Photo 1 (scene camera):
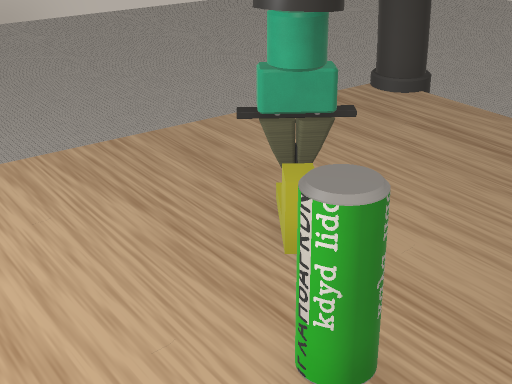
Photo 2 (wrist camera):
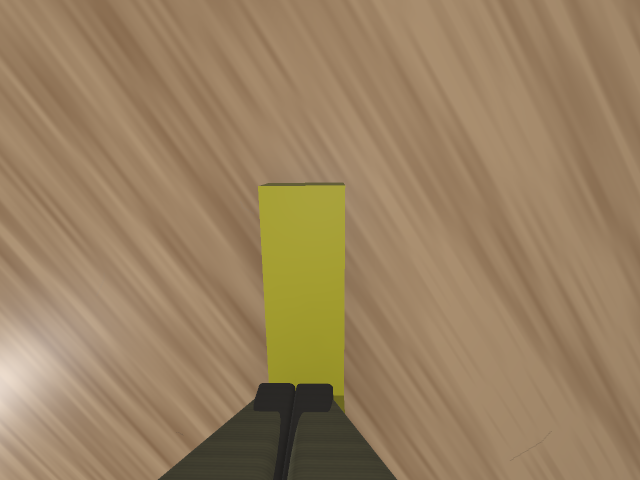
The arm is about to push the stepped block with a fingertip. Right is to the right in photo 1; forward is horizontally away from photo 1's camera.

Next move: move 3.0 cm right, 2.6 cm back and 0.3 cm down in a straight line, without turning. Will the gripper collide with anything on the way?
Yes
